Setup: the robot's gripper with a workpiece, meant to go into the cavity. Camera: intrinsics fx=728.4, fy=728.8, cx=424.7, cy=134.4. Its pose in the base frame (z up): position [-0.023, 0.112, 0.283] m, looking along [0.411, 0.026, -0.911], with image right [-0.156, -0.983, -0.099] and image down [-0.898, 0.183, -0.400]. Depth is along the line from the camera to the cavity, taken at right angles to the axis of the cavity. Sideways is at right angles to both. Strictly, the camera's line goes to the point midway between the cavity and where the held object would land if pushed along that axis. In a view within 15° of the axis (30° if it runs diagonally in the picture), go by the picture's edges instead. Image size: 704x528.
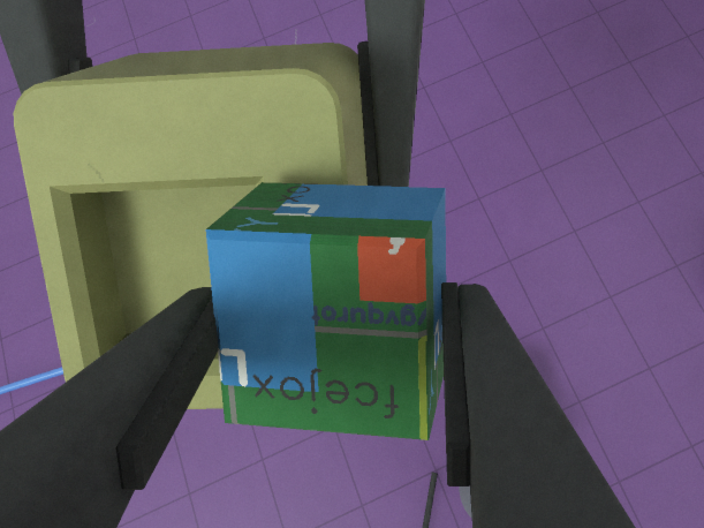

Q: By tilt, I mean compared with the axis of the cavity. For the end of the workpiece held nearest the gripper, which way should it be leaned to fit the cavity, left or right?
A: right

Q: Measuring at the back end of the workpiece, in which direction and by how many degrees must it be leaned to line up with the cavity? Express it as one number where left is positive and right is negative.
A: -5°

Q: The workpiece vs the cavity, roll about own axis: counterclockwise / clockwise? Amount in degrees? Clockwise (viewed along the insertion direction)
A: clockwise, 2°

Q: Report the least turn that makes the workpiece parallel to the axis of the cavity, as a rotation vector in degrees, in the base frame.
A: [5, -1, 4]

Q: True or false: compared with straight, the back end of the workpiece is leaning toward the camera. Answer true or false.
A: false

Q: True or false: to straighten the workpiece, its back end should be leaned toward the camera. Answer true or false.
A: true

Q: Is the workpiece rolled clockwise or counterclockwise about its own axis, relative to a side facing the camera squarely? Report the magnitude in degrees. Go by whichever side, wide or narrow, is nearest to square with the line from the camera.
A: counterclockwise, 30°

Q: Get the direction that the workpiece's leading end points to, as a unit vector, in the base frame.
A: [0.59, -0.17, -0.79]

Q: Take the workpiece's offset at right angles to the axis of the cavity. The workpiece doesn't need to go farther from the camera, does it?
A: Yes, it does.

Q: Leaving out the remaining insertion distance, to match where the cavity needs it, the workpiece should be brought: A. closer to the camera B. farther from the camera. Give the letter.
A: B

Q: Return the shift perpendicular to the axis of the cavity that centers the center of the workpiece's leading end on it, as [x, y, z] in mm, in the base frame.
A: [2.1, 31.6, -0.7]

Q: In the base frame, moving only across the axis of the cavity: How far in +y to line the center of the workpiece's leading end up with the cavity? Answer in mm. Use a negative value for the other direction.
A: 31.6
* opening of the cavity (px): (171, 282)
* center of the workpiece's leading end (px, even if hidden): (357, 269)
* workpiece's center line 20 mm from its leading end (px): (319, 334)
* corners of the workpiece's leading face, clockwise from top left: (270, 186), (439, 192), (441, 350), (281, 340)
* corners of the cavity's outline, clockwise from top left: (63, 197), (252, 188), (274, 363), (95, 369)
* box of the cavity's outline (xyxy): [63, 188, 274, 369]
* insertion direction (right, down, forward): [0.04, -0.24, 0.97]
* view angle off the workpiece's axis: 28°
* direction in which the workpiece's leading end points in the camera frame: [0.15, -0.25, 0.96]
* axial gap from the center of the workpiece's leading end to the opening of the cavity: 4.0 mm
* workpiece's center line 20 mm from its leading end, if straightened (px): (336, 334)
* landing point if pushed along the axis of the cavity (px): (360, 259)
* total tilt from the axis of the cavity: 6°
